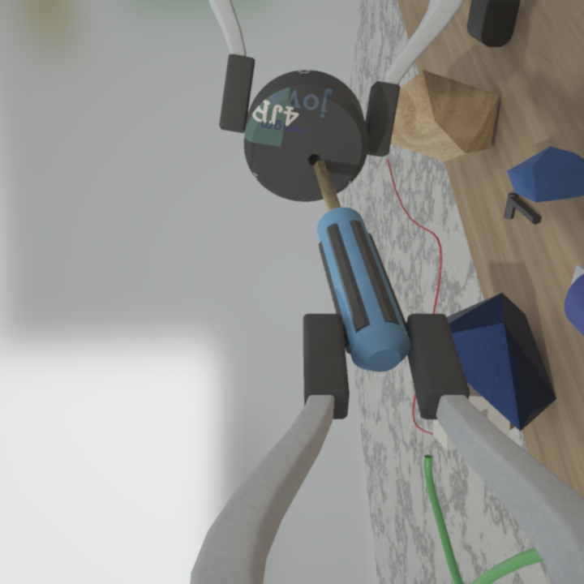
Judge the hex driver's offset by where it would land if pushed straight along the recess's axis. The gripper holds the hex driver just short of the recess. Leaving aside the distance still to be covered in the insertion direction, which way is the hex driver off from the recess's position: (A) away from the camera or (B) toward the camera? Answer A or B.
A
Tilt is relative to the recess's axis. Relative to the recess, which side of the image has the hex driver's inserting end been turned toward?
Left
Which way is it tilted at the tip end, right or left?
left
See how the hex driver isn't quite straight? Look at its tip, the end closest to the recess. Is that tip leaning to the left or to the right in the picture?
Left
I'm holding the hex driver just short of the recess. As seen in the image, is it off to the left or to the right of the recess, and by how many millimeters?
To the right, 2 mm
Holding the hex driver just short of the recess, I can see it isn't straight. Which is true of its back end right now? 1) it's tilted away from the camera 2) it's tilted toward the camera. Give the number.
1
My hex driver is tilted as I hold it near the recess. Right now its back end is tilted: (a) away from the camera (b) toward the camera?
a
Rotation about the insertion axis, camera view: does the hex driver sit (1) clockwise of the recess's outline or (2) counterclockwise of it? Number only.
2
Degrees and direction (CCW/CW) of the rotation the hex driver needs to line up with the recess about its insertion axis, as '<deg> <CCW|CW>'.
9 CW
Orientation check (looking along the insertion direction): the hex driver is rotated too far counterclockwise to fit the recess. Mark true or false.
True
